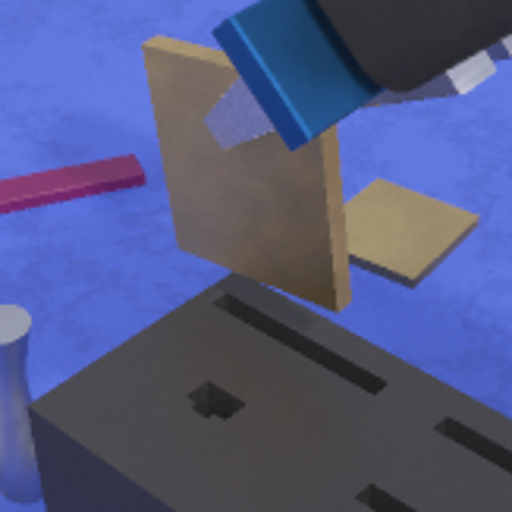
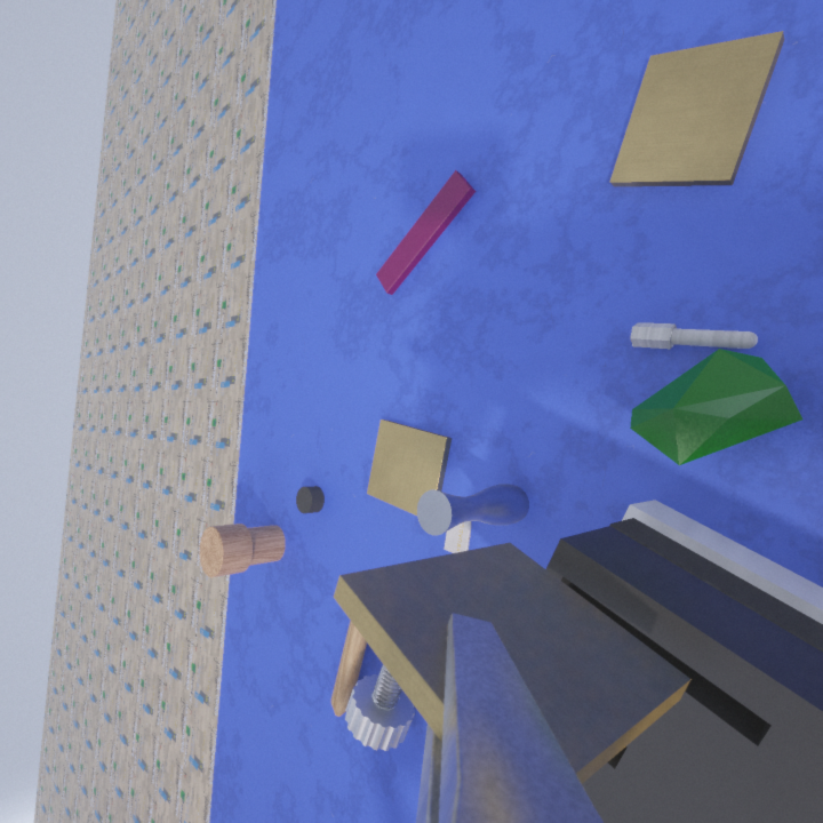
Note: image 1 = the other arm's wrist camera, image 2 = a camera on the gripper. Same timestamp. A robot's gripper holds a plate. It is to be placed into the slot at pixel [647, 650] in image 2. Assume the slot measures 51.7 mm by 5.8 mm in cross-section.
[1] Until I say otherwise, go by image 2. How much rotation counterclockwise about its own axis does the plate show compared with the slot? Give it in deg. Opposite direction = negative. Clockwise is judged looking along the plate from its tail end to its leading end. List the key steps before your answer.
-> Across its leading end, its midline runs from (507, 550) to (685, 689)
Matched to the slot, that would run from (508, 548) to (684, 691)
So it's rolled about 1° counterclockwise
Answer: 1
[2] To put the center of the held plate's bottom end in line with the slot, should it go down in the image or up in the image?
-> Down
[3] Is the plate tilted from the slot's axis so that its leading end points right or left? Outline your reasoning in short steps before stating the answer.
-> Leading end at (583, 609)
50 mm back along its center line: (440, 667)
If it were straight, that would be at (466, 673)
The difference has a component of 28.7 px left
At about 4.79 px/mm, that's 28.7 / 4.79 = 6.0 mm
Its tail end leans asin(6.0 / 50) = 7° that way, so its leading end points right
Answer: Right
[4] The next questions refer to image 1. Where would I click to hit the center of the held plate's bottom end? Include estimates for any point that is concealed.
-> (261, 274)
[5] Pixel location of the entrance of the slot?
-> (297, 341)
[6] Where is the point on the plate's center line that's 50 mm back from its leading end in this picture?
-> (235, 90)
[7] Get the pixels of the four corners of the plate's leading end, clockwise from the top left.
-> (178, 249), (192, 239), (352, 302), (337, 314)
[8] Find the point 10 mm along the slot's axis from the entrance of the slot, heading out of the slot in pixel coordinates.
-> (298, 308)
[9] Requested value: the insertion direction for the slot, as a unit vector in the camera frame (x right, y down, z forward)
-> [-0.04, 0.73, 0.68]
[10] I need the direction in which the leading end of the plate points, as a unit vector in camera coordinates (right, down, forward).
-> [0.08, 0.74, 0.67]
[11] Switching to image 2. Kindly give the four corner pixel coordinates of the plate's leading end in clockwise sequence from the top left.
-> (510, 542), (691, 679), (680, 699), (504, 558)
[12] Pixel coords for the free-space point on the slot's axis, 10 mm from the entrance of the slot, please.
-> (634, 662)
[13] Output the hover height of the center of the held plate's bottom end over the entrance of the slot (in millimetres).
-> 10.9 mm
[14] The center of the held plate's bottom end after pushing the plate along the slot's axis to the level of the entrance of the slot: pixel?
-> (599, 600)
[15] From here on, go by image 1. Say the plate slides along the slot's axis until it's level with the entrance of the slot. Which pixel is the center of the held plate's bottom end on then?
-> (260, 310)
